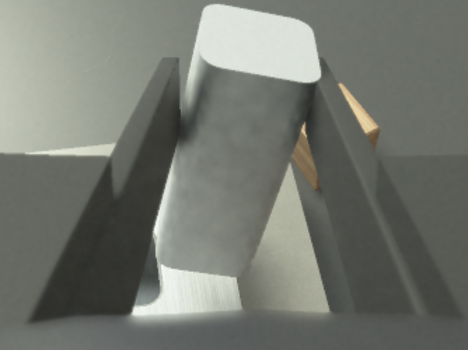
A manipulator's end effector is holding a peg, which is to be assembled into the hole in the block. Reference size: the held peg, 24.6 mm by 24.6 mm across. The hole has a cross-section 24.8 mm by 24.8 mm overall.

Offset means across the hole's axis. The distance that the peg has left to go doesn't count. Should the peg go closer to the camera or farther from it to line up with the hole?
Farther

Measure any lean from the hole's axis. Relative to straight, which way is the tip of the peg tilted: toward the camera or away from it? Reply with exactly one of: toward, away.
toward

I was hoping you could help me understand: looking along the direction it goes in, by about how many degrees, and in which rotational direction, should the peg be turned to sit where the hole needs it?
10.2° counterclockwise

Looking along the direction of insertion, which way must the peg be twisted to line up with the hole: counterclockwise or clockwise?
counterclockwise

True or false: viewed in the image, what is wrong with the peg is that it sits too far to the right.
True

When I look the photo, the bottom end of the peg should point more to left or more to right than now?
right

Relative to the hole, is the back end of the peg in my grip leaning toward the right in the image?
Yes

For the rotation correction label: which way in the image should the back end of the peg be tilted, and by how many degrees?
Left, 14.8°
